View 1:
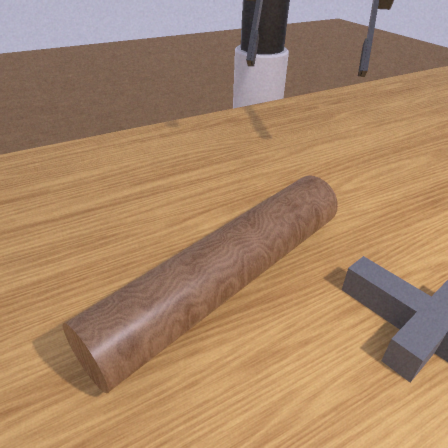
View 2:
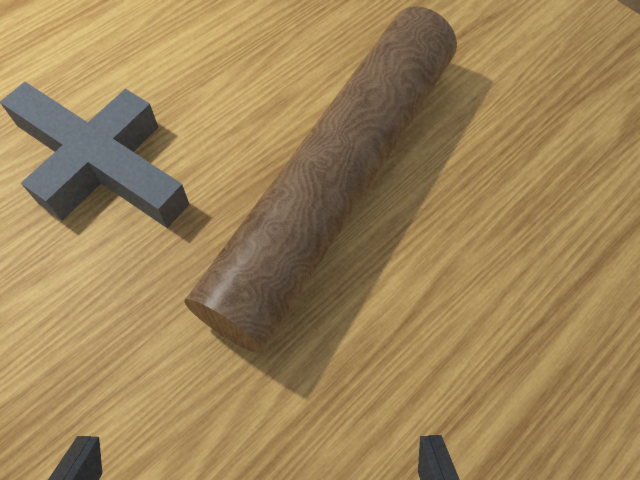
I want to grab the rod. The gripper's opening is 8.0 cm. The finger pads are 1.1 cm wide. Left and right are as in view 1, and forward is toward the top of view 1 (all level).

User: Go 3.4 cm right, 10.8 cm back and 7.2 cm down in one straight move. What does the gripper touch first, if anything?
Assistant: The rod
